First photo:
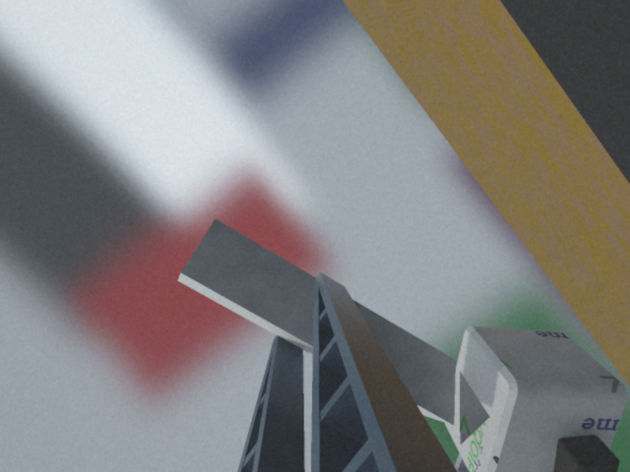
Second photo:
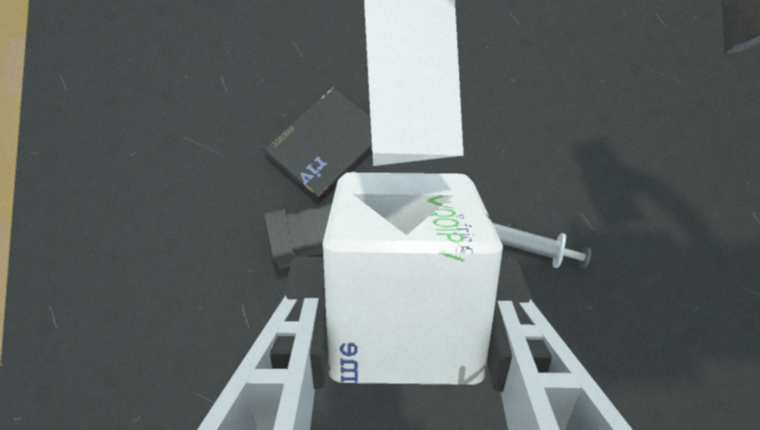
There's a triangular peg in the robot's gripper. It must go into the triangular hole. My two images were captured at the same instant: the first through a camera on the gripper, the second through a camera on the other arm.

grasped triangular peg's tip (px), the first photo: x=441, y=398
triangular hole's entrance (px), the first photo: x=469, y=410
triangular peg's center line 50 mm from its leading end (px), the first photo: x=303, y=320
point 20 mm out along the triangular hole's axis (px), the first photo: x=406, y=407
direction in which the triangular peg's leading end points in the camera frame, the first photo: [0.84, 0.51, 0.17]
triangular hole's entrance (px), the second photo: x=403, y=206
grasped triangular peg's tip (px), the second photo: x=403, y=158
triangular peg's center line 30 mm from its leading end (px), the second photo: x=395, y=18
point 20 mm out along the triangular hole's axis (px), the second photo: x=407, y=114
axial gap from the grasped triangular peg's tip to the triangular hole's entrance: 9.7 mm
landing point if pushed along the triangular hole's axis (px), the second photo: x=401, y=200
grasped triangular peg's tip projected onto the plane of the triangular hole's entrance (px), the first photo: x=470, y=399

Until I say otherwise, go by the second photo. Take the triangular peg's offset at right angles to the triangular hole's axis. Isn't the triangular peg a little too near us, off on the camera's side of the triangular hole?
No

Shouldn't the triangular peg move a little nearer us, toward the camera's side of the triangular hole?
Yes

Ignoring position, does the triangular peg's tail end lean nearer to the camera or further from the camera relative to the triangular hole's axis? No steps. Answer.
further

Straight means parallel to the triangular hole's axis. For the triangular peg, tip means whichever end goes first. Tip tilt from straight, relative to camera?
25° toward the camera.

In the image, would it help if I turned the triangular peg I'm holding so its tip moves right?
No

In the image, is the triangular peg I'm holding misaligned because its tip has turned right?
Yes

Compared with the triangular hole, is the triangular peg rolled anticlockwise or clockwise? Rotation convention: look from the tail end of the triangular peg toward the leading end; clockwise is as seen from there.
clockwise

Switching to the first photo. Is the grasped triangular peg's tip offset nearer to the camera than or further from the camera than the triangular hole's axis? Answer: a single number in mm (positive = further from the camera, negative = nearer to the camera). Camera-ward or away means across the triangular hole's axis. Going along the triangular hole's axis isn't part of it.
-1.8

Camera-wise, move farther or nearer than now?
Farther
